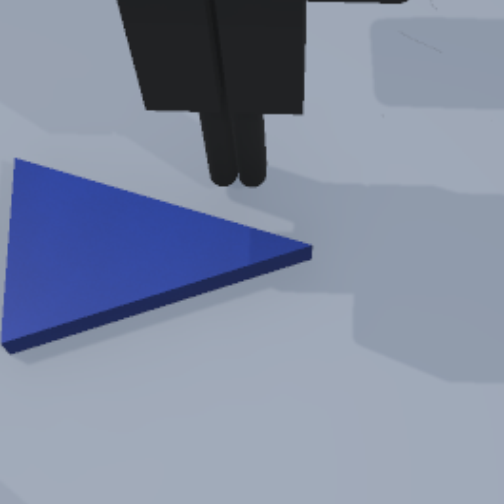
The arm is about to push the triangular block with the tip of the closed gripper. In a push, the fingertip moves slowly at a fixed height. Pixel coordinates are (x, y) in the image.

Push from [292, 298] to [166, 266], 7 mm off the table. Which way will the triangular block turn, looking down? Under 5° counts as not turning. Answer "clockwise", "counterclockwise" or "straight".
counterclockwise
